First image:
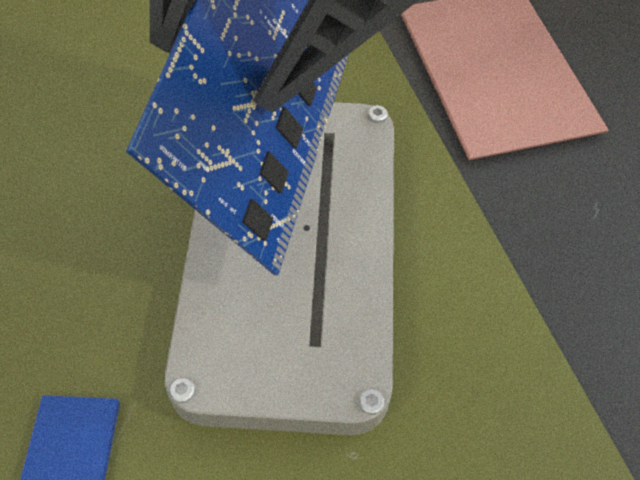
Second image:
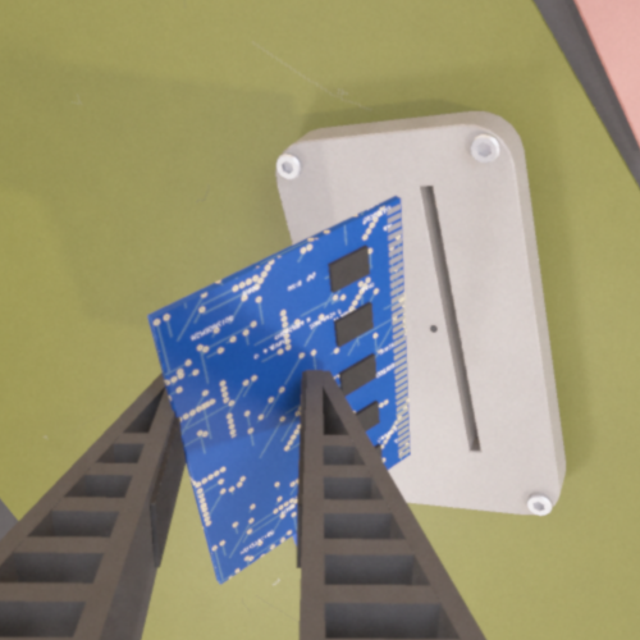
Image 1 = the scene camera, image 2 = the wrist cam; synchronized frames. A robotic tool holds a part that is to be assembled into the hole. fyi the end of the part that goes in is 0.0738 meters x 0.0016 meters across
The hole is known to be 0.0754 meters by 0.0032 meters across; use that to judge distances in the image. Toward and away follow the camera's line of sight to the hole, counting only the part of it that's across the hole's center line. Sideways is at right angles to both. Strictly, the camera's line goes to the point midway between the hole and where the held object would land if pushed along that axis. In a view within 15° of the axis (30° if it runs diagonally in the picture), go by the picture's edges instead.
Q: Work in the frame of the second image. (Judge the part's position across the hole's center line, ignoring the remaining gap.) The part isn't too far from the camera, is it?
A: No, it isn't.
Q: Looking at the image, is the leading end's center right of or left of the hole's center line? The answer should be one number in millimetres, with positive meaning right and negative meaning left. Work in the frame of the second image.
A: -8.3
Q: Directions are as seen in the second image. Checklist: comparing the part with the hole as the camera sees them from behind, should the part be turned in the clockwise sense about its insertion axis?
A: No
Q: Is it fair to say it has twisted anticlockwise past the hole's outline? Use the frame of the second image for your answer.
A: No
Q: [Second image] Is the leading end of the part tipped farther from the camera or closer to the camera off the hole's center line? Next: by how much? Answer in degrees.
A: Closer, 19°
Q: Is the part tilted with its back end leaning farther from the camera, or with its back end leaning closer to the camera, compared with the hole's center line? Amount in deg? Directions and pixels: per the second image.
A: Farther, 19°
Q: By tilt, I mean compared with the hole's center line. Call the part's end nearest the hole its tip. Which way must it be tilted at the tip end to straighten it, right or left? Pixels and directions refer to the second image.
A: left
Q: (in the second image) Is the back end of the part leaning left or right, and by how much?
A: Left, 24°
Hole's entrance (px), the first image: (322, 229)
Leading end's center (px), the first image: (314, 157)
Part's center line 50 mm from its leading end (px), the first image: (205, 33)
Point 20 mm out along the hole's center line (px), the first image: (323, 189)
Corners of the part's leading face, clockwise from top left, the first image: (343, 59), (347, 58), (280, 270), (275, 270)
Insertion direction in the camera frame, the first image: [-0.01, 0.54, 0.84]
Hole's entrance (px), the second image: (452, 328)
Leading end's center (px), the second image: (404, 338)
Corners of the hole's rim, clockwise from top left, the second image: (419, 187), (432, 186), (480, 452), (469, 451)
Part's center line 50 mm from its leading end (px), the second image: (215, 451)
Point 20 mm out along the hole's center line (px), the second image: (427, 372)
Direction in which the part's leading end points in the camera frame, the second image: [0.78, -0.41, 0.47]
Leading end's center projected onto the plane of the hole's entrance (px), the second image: (433, 294)
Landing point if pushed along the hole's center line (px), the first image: (313, 202)
